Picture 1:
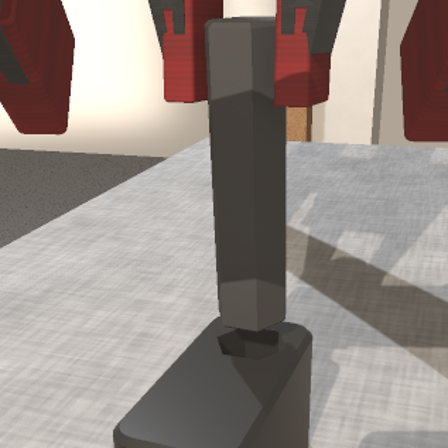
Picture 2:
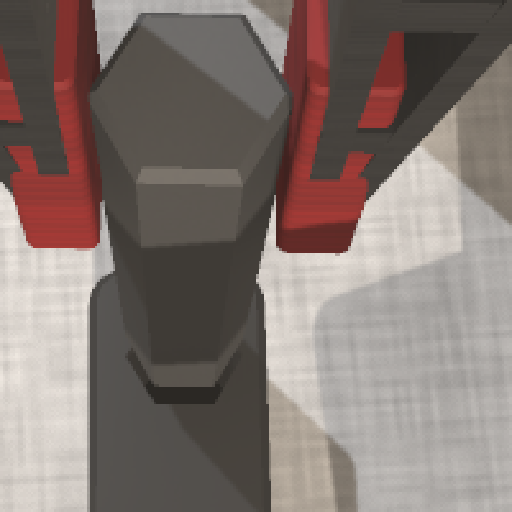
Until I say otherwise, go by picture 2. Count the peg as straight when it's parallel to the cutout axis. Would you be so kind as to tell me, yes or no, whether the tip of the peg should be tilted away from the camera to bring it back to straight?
No
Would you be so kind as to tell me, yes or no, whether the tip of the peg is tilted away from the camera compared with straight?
Yes
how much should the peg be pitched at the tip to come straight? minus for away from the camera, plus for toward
+3°
